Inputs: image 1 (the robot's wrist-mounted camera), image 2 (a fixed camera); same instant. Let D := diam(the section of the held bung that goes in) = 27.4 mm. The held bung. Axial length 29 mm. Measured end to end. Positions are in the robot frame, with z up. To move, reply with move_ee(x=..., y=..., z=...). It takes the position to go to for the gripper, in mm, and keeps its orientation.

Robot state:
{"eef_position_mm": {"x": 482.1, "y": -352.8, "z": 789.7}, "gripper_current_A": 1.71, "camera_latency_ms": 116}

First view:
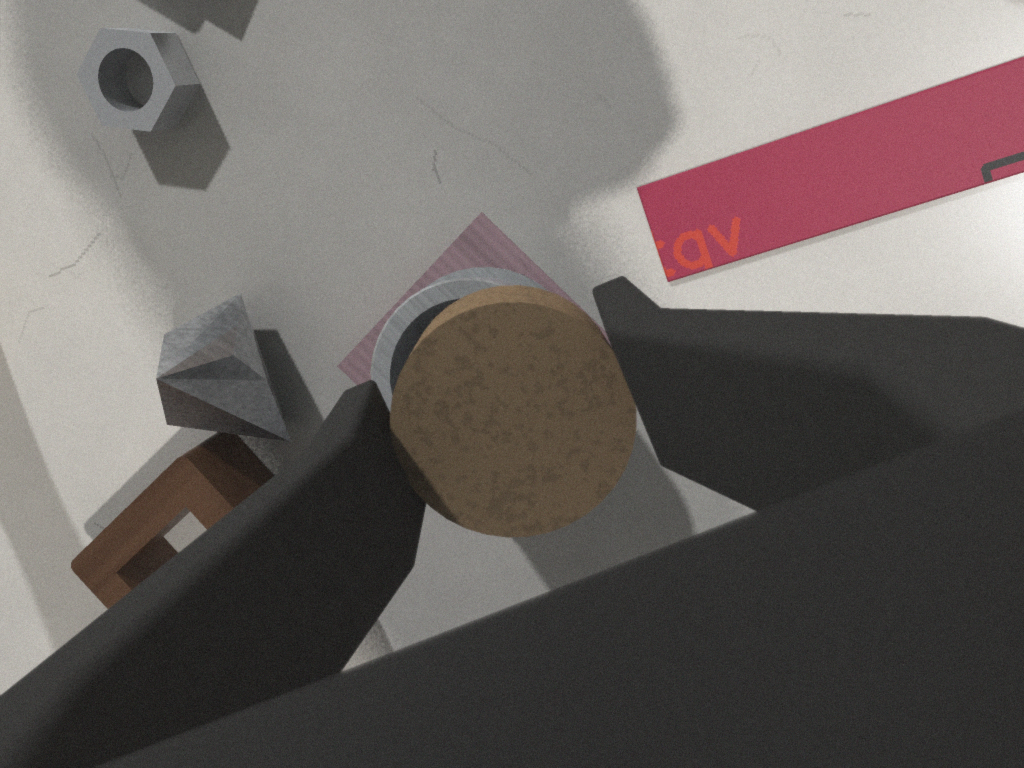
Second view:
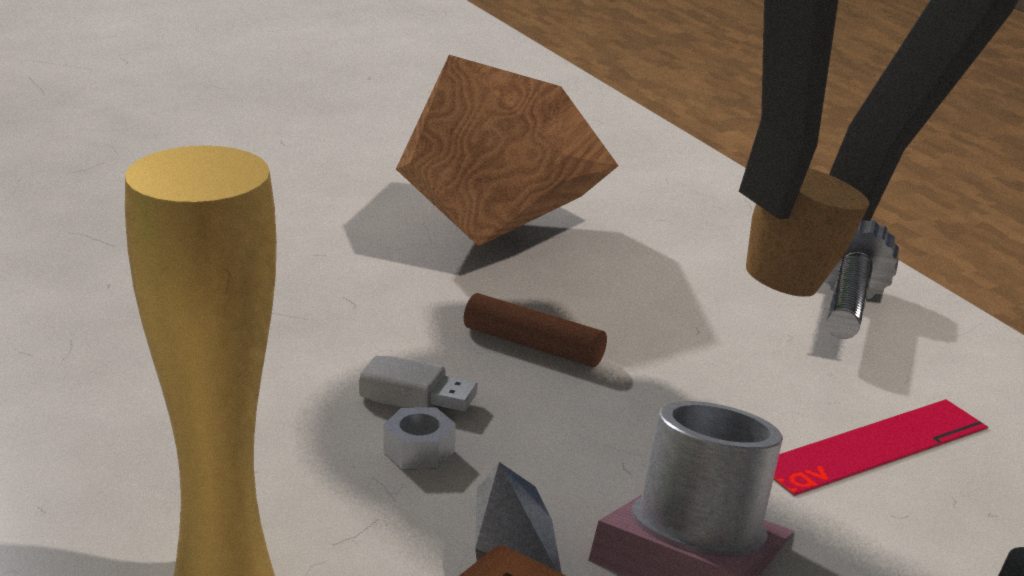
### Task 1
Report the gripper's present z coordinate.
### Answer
789.7 mm
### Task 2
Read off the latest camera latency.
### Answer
116 ms
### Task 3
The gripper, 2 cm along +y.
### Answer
move_ee(x=482.1, y=-332.8, z=789.7)
